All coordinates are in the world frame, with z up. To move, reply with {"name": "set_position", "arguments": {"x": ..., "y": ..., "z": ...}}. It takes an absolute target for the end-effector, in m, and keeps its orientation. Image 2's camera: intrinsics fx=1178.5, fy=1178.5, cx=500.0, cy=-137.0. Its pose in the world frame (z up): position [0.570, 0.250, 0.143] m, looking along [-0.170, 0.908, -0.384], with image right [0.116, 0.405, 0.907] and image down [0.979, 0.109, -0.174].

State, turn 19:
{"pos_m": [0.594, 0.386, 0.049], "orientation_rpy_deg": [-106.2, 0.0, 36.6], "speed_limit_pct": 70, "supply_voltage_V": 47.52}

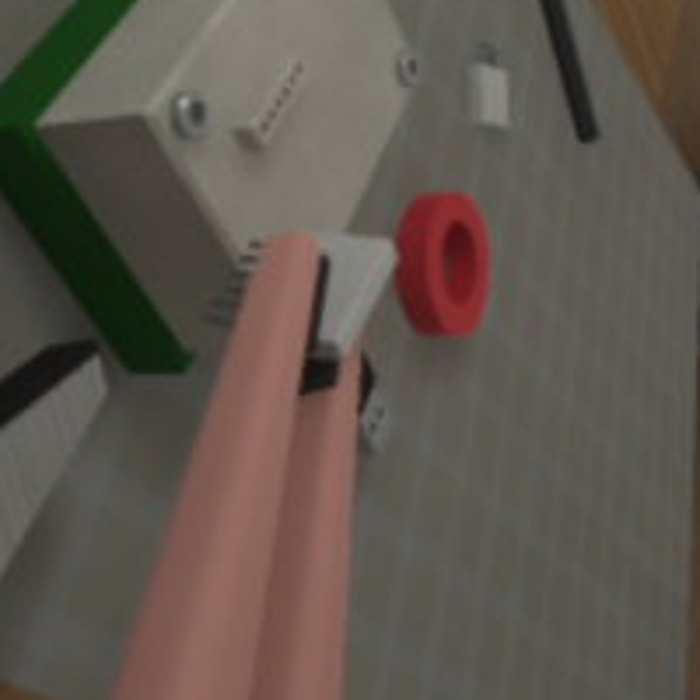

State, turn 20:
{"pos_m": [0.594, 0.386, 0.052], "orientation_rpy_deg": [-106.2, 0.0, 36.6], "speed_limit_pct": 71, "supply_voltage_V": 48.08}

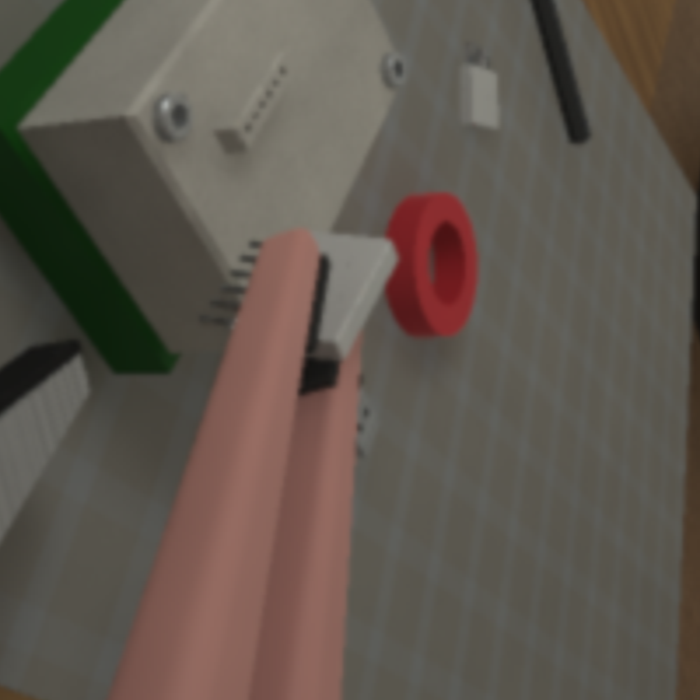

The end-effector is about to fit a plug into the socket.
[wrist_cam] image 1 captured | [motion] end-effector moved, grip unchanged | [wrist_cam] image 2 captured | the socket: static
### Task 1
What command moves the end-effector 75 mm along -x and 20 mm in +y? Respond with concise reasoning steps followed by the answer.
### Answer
Now at [0.594, 0.386, 0.052]
Move by [-0.075, 0.020, 0.000]
x: 0.594 - 0.075 = 0.519
y: 0.386 + 0.020 = 0.406
z: 0.052 + 0.000 = 0.052
Answer: {"name": "set_position", "arguments": {"x": 0.519, "y": 0.406, "z": 0.052}}
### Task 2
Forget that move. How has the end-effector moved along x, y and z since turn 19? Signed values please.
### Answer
[0.000, 0.000, 0.003]
